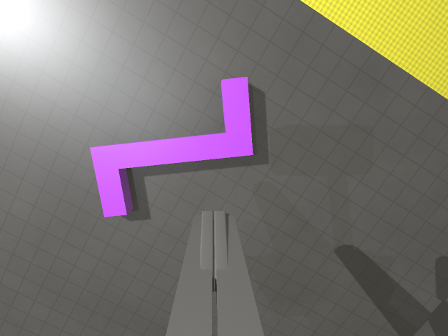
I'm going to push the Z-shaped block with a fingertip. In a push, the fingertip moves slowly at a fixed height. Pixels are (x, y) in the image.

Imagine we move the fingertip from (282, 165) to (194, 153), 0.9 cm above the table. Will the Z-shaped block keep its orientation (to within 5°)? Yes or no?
No
